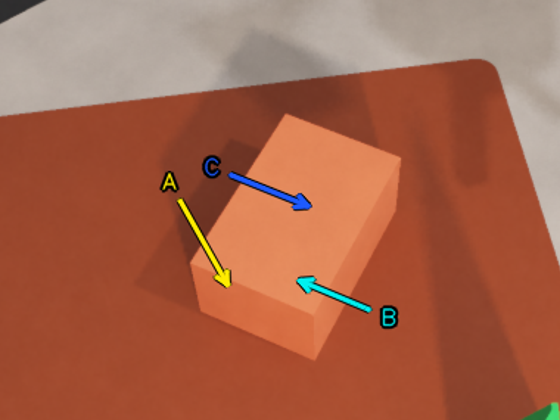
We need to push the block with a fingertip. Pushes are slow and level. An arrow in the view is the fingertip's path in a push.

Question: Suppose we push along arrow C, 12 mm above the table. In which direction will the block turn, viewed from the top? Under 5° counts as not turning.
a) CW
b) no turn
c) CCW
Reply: a
